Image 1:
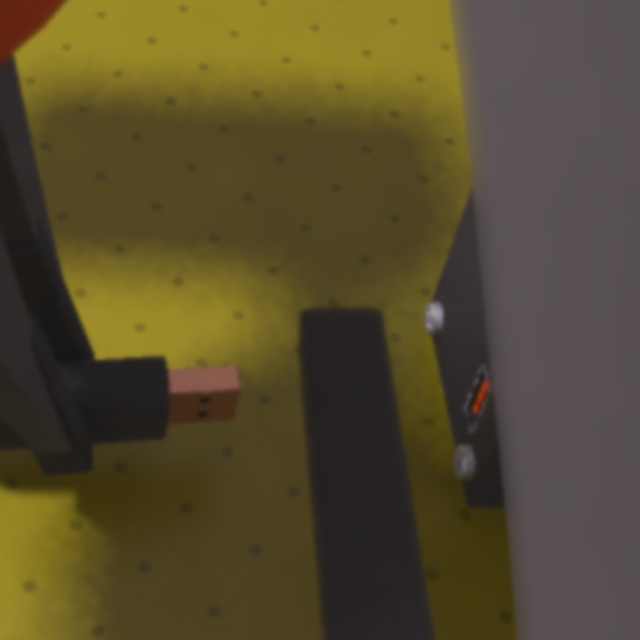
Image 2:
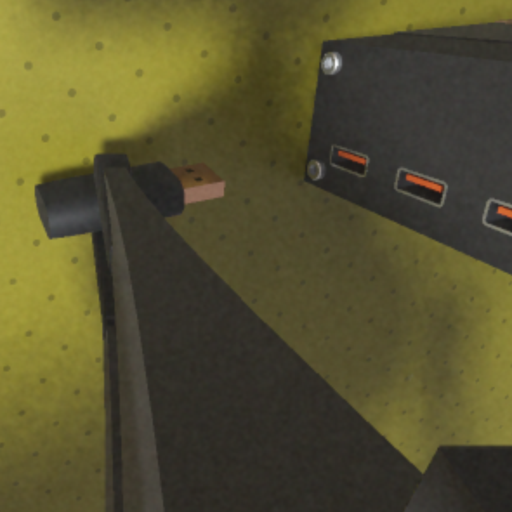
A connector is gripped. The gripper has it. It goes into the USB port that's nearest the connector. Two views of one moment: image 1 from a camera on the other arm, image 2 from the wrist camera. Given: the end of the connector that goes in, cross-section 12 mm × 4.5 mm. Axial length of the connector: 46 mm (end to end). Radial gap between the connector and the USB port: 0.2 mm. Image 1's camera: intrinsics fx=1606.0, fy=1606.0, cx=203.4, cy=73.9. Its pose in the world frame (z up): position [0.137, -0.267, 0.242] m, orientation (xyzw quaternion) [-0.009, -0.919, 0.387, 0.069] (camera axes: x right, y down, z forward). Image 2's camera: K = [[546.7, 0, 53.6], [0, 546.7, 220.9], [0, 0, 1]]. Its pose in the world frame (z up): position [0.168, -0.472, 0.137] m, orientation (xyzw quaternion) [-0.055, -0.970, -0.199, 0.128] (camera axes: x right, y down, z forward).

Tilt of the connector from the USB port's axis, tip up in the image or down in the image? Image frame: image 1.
up
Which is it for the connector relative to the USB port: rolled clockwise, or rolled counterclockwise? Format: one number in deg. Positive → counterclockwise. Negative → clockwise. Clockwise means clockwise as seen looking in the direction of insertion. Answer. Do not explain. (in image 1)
-7
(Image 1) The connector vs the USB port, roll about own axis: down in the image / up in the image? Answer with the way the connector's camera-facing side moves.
down
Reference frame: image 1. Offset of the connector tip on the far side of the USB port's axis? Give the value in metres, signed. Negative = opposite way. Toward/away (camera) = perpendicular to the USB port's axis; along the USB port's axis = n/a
0.0004
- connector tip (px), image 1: (235, 392)
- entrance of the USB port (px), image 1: (477, 399)
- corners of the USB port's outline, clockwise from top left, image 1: (483, 366), (489, 390), (471, 432), (466, 407)
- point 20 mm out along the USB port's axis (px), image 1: (364, 398)
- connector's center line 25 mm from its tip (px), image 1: (88, 402)
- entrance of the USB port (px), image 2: (348, 160)
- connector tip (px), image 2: (213, 178)
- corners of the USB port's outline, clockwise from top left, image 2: (333, 146), (367, 157), (363, 175), (330, 162)
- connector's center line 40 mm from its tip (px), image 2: (66, 206)
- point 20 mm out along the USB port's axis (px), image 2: (286, 170)
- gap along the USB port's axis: 0.0421 m
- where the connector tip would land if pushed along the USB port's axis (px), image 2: (348, 157)
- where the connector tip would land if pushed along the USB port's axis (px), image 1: (476, 395)
